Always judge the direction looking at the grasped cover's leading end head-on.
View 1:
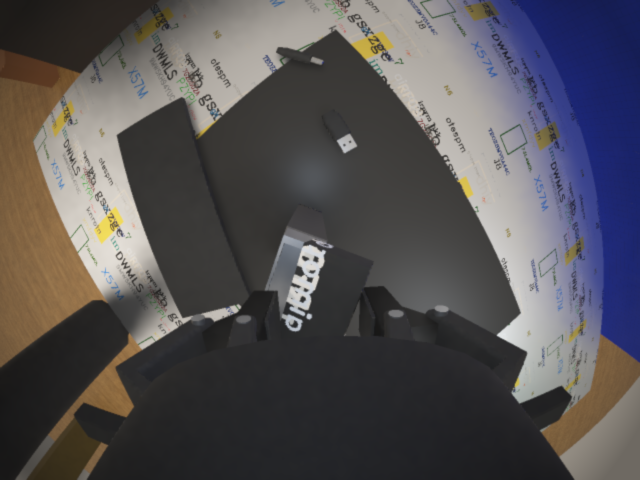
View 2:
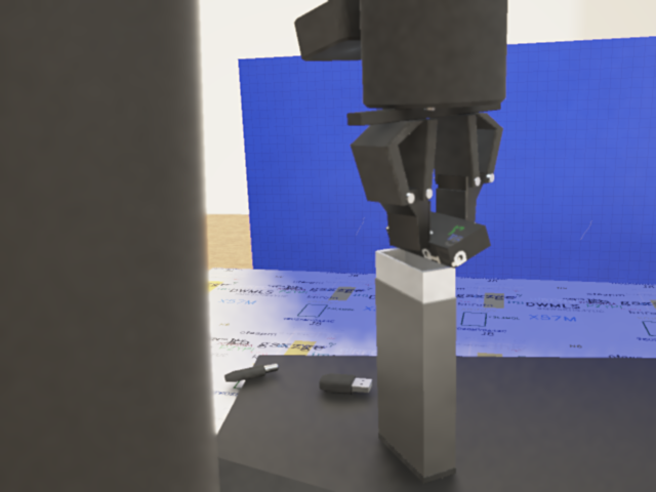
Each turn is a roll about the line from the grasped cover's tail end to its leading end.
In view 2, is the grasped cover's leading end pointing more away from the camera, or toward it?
Away
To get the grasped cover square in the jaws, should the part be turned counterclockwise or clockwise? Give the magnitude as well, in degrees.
Clockwise, 20 degrees
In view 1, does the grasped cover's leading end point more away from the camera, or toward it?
Away
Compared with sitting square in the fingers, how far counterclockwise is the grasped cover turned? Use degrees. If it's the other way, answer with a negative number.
20
